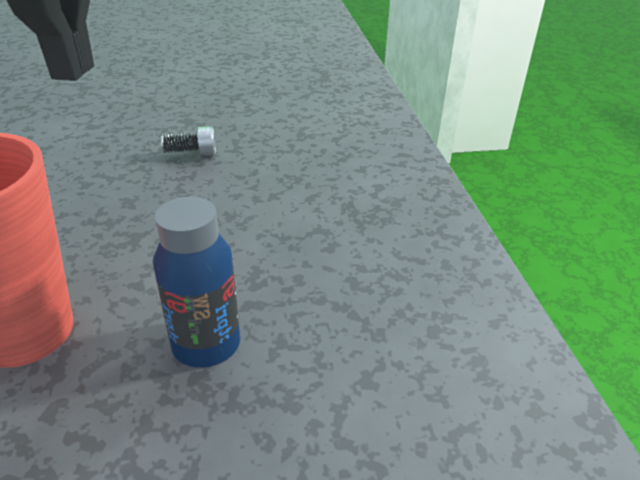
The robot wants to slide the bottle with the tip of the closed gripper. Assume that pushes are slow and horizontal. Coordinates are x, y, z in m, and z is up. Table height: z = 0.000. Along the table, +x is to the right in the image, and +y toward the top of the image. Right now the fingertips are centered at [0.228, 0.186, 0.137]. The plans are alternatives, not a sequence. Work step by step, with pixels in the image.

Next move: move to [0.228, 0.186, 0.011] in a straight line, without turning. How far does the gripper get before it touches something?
Path of the gripper's tip: [73, 72] to [125, 273]
Height above the table: 0.137 m to 0.011 m
After 0.077 m, the body of the gripper hits the cup at [31, 175].
Answer: About 0.077 m

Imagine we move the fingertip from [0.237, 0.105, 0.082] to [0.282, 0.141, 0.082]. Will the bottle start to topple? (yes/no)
Center of mass: [197, 288]
Path: [62, 273] to [184, 223]
The push is 0.082 m up, and the edge of the base is 0.019 m past the center of mass.
Tipping takes table friction over about 0.2, and most tables have more.
Answer: yes
